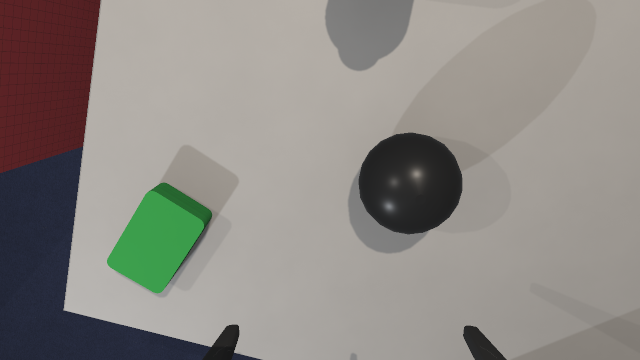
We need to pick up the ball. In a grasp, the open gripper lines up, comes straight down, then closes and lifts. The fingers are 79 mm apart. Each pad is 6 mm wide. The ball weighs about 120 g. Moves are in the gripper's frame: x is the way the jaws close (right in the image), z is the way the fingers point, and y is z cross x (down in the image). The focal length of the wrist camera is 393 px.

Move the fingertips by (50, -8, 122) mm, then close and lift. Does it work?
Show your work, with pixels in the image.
Open fingertips: (356, 197) and (479, 197)
Their height above the table: 67 mm
Way in: clear.
The fingers overlap it by 5 mm from their tips.
They meet a corner or a slope.
That's too steep for friction to hold.
Answer: No.

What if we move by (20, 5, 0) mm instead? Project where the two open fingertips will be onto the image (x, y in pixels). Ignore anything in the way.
(295, 341) and (519, 342)

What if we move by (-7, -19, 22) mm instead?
(230, 252) and (431, 253)
